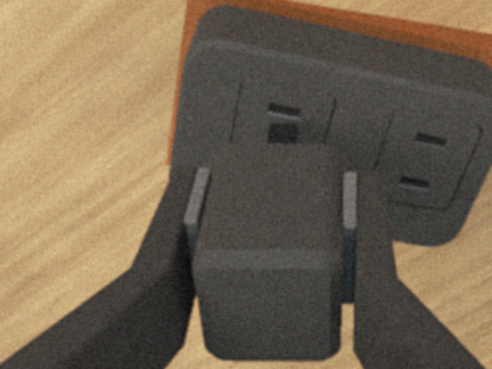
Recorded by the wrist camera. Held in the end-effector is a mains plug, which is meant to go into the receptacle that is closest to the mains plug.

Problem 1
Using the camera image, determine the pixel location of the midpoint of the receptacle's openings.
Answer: (279, 134)
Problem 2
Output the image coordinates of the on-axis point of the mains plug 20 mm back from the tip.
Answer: (279, 206)
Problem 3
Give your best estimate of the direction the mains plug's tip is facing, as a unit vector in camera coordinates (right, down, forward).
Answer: [0.00, -0.59, 0.81]
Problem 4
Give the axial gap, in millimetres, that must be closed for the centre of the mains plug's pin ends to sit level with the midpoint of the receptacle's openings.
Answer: 4.6 mm
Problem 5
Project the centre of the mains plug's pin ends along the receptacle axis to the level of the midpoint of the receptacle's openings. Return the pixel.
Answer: (285, 137)
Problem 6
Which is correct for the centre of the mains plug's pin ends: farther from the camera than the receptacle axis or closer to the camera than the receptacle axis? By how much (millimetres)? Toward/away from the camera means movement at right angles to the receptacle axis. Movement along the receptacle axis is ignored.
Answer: 0.6 mm farther
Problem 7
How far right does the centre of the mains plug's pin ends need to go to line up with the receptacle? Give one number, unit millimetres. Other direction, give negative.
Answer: -1.6
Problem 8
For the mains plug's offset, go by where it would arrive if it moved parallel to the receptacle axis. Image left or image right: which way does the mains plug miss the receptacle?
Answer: Image right
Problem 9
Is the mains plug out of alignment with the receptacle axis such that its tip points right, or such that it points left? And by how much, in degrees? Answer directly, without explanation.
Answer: 0.0°
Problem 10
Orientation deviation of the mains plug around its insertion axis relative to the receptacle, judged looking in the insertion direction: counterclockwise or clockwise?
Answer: counterclockwise
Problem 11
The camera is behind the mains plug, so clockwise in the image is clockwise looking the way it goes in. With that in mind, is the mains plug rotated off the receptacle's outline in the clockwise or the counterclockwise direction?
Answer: It's rotated off in the counterclockwise direction.
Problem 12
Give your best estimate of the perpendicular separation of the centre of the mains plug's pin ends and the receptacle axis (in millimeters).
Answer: 1.7
